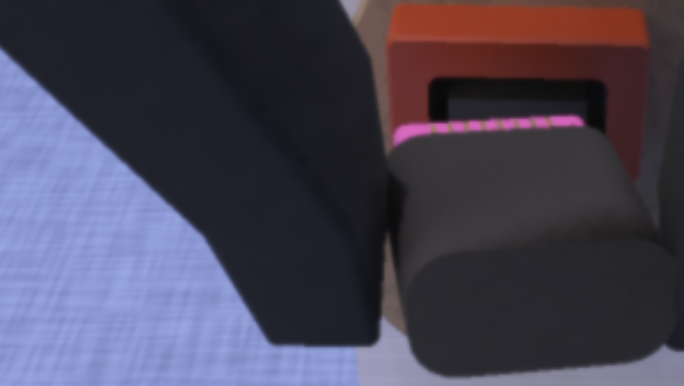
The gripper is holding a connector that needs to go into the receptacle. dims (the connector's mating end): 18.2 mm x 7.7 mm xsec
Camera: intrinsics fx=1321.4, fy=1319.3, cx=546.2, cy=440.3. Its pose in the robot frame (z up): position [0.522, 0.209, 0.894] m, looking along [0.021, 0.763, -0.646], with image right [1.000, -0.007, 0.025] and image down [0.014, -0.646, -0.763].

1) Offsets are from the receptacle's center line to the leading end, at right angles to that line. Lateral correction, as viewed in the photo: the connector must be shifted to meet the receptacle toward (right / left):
Right
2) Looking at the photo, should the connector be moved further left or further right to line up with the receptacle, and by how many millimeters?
Further right, 3 mm
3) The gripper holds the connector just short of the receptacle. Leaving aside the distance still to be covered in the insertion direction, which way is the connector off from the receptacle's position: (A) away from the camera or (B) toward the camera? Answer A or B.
B
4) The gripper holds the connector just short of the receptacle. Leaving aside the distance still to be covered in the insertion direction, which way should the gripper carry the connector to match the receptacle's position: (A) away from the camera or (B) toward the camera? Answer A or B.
A
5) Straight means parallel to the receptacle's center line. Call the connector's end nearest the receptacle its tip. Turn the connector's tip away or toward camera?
toward
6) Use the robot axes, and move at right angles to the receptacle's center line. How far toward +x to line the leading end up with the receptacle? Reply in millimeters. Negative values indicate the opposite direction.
3
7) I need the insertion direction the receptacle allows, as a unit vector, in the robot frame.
[0.00, 1.00, 0.00]
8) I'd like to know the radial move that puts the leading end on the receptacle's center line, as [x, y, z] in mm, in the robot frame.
[2.6, 0.0, -2.0]
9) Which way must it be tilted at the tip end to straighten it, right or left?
right
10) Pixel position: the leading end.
(489,157)
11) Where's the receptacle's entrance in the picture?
(517,114)
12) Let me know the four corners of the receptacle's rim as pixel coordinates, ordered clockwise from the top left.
(426,75), (608,79), (604,151), (429,147)
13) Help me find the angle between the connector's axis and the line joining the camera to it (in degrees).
24.7
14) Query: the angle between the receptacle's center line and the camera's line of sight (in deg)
26.4
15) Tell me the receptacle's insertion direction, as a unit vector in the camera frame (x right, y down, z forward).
[-0.01, -0.65, 0.76]
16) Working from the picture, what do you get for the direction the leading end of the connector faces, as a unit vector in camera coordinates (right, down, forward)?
[-0.18, -0.57, 0.80]
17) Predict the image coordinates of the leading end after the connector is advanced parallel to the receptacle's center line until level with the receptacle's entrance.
(493,96)
